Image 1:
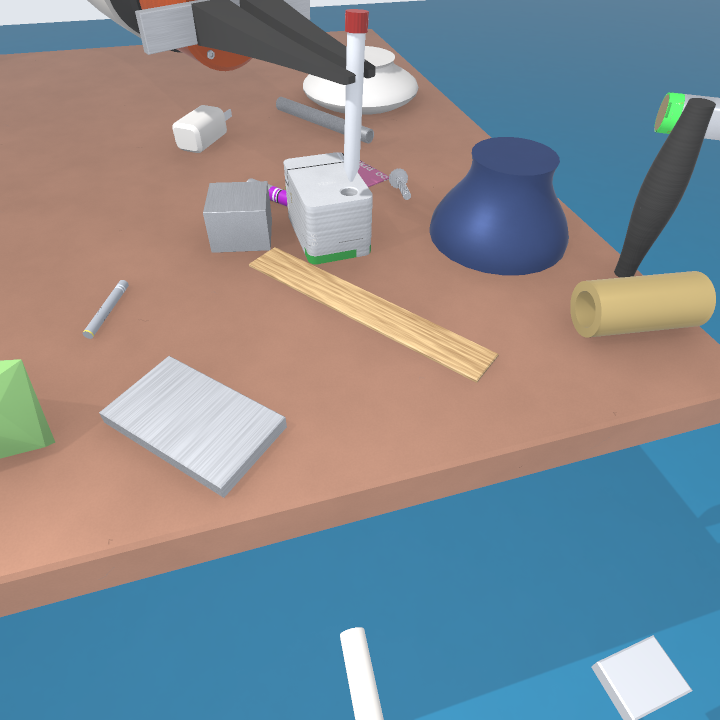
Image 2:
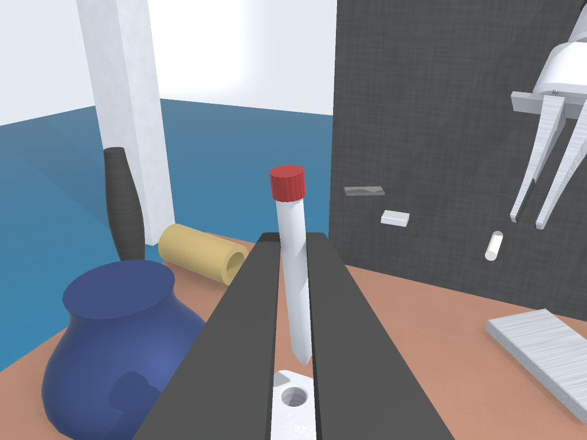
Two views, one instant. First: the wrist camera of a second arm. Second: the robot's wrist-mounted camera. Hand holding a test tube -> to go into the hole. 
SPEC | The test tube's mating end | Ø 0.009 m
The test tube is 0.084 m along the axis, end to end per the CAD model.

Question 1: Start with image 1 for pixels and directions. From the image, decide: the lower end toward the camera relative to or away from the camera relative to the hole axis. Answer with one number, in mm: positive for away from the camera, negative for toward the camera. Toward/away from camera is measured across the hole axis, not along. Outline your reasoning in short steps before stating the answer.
Image 1: lower end at (351, 180), hole at (349, 191)
Image 2: lower end at (304, 363), hole at (293, 395)
Let g be the gap along the axis, d the offset away from image 1's camera, and s the offset to the right in image 1
s ≈ 1.1 mm
In image 1 it looks 5.7 mm out along the axis: 0.88 g + 0.47 d = 5.7
In image 2 it looks 12.1 mm out along the axis: 0.69 g - 0.54 d + 0.48 s = 12.1
Solving: g = 10.7 mm, d = -7.8 mm
Answer: -7.8
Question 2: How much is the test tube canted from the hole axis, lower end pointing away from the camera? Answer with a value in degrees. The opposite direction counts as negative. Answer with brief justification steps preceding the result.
Lower end at (351, 180)
50 mm back along its center line: (354, 87)
If it were straight, that would be at (351, 89)
The difference has a component of 2.9 px away from the camera
At about 0.69 px/mm, that's 2.9 / 0.69 = 4.2 mm
Its top leans asin(4.2 / 50) = 5° that way, so its lower end points toward the camera
Answer: -5
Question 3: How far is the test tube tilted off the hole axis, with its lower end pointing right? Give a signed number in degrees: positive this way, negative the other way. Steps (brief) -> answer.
Lower end at (351, 180)
50 mm back along its center line: (354, 87)
If it were straight, that would be at (351, 89)
The difference has a component of 3.1 px right
At about 1.93 px/mm, that's 3.1 / 1.93 = 1.6 mm
Its top leans asin(1.6 / 50) = 2° that way, so its lower end points left
Answer: -2
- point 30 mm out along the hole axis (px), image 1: (349, 142)
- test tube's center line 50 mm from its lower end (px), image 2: (294, 259)
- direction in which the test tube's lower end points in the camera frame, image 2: [0.08, 0.89, 0.46]
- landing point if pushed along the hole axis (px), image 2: (304, 383)
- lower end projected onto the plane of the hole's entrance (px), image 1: (351, 197)
